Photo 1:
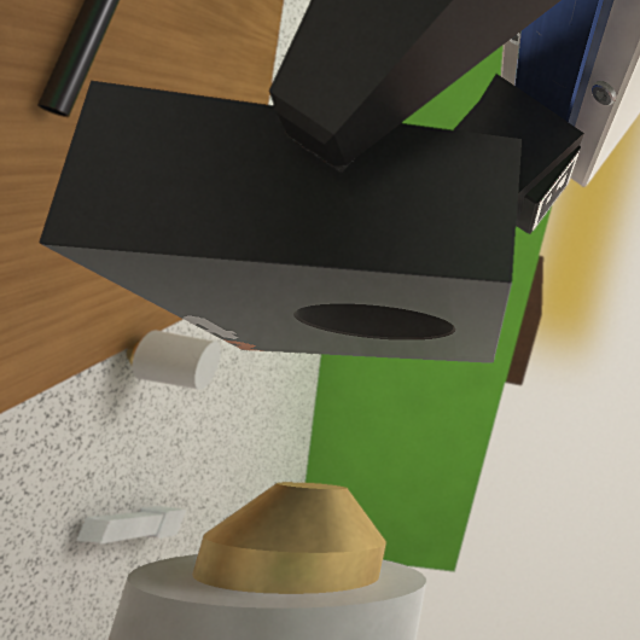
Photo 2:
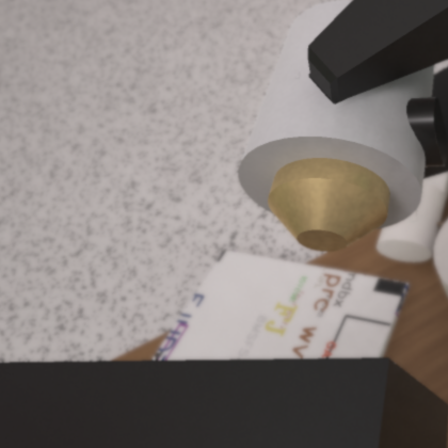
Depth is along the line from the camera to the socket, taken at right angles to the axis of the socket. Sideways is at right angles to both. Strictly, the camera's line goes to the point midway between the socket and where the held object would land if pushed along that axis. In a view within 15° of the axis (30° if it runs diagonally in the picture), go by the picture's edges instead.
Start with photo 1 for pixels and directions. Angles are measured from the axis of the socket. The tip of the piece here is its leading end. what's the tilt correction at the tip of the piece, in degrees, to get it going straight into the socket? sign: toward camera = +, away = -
-3°

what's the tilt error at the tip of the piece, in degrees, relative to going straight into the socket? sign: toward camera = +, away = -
+3°

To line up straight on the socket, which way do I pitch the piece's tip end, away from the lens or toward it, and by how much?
Away from the lens, 3°

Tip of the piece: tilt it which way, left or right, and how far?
5° to the left

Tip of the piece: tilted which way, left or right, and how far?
5° to the right

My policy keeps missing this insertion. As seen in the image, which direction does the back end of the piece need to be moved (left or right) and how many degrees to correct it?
Right, 5 degrees

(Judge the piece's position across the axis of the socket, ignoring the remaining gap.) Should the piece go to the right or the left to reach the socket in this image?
The right

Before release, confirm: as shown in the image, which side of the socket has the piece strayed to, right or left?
Left

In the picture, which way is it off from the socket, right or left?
left

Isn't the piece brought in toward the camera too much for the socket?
Yes

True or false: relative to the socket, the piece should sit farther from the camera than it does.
True
